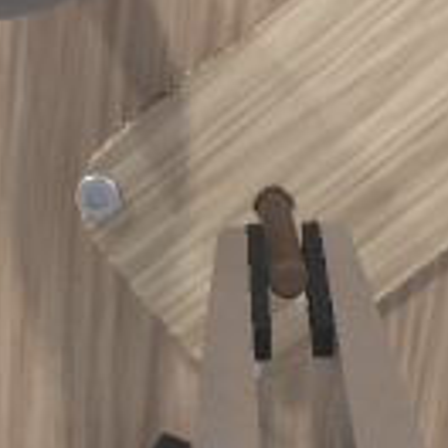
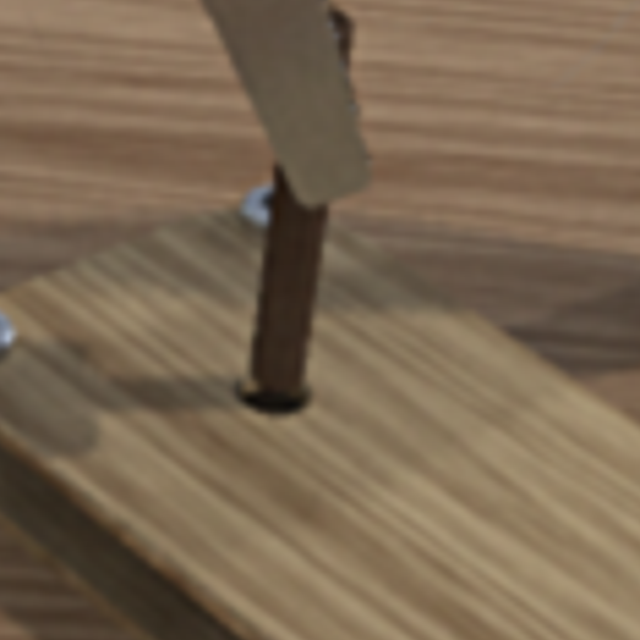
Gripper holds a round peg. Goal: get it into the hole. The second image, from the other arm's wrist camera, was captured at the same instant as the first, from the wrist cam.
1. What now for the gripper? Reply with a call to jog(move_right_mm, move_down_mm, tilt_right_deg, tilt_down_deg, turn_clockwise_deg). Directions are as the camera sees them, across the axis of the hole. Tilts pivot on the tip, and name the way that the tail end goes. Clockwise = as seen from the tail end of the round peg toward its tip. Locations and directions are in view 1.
jog(0.0, 0.1, 0, 0, 0)
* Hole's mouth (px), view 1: (274, 207)
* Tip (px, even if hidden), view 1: (274, 208)
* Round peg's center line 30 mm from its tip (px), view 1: (286, 268)
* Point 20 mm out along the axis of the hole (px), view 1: (282, 243)
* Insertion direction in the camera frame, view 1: [-0.10, -0.15, 0.98]
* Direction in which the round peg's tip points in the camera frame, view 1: [-0.10, -0.15, 0.98]
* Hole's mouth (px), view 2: (273, 392)
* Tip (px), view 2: (275, 380)
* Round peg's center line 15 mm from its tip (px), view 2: (295, 231)
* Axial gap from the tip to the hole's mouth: 1 mm
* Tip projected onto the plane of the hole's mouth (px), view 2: (274, 392)
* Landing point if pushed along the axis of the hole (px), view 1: (273, 206)
